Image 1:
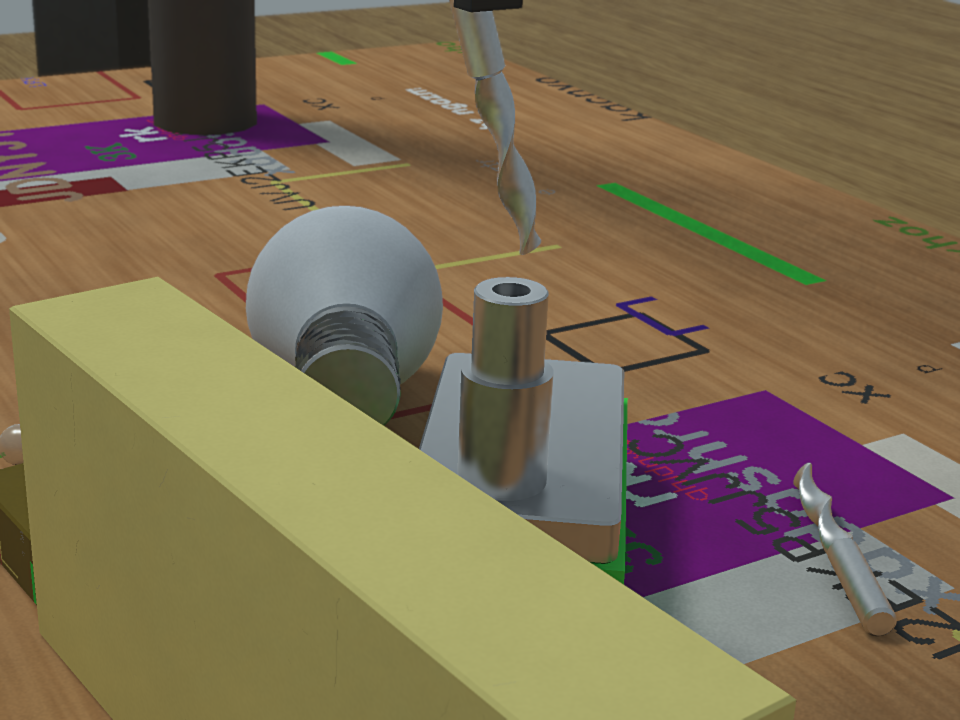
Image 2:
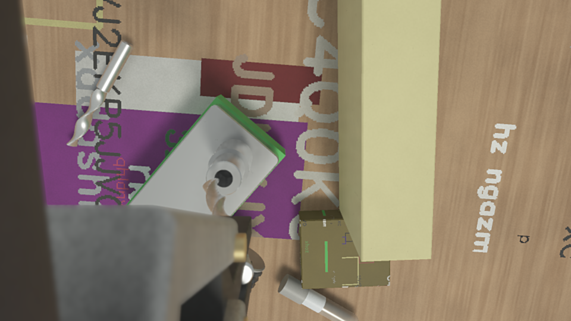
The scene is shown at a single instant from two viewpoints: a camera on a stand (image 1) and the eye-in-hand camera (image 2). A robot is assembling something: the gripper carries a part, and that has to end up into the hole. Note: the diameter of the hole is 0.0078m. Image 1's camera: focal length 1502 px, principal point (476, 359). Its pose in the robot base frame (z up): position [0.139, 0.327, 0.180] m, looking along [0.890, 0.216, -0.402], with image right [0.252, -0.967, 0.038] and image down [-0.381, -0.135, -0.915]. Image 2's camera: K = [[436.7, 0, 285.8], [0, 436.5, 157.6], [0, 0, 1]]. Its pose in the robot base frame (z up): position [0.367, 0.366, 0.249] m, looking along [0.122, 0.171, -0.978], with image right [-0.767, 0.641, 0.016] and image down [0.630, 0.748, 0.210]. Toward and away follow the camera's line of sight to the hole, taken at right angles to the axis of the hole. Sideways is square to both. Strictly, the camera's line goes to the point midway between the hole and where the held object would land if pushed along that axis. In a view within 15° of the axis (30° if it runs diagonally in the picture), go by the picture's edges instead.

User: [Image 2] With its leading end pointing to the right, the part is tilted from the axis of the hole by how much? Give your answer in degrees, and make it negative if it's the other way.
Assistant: -16.3
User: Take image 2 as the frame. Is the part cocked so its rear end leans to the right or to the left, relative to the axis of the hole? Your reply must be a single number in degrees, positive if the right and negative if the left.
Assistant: 16.3
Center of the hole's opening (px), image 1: (511, 289)
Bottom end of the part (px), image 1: (530, 246)
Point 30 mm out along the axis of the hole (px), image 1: (518, 145)
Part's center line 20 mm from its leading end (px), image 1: (507, 154)
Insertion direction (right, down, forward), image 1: [-0.04, 0.91, 0.40]
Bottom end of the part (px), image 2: (210, 183)
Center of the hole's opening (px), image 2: (223, 178)
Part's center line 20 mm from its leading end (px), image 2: (217, 203)
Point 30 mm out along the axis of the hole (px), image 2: (213, 200)
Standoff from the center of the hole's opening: 8.5 mm
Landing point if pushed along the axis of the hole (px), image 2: (214, 178)
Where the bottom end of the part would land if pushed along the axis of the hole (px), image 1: (528, 286)
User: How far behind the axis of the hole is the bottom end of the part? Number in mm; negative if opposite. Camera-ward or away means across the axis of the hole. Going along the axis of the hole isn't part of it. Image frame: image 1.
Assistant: 2.3
